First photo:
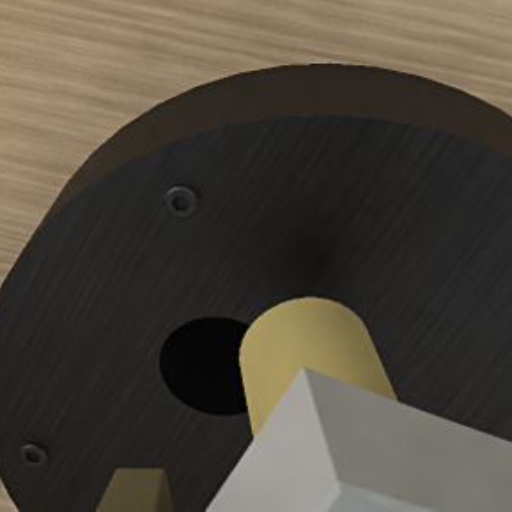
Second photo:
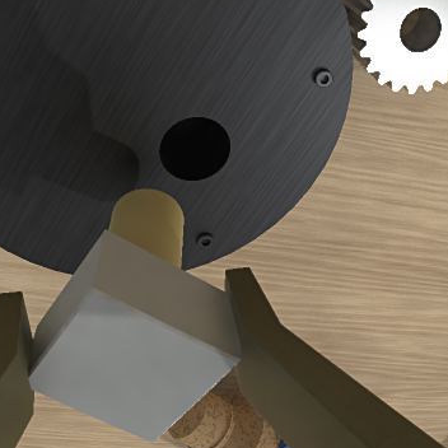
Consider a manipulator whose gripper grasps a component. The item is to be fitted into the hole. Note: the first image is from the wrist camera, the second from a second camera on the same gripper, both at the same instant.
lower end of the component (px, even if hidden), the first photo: (303, 346)
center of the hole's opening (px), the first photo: (219, 368)
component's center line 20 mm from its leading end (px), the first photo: (332, 441)
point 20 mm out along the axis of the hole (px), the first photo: (203, 456)
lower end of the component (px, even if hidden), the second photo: (148, 214)
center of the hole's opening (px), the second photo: (195, 149)
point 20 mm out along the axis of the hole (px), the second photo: (210, 193)
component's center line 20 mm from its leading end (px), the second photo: (140, 268)
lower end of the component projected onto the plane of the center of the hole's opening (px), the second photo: (144, 190)
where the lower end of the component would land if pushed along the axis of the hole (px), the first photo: (304, 304)
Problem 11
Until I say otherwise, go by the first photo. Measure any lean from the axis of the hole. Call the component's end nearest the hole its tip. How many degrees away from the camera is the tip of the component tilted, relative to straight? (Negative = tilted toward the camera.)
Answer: 2°
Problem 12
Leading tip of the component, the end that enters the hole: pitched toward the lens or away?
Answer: Away
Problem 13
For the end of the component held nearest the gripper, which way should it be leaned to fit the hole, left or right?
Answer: left
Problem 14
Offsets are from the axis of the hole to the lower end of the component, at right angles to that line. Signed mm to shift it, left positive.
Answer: 10.6 mm
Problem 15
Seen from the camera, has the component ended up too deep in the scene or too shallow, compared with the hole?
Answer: Too shallow
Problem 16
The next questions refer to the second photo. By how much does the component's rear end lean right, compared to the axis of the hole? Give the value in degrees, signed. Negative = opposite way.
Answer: -10
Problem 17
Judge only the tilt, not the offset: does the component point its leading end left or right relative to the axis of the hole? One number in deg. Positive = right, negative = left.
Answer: 10
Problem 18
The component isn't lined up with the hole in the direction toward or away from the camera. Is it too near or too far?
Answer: Too far
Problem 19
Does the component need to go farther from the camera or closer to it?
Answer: Closer to the camera, by 7.6 mm.
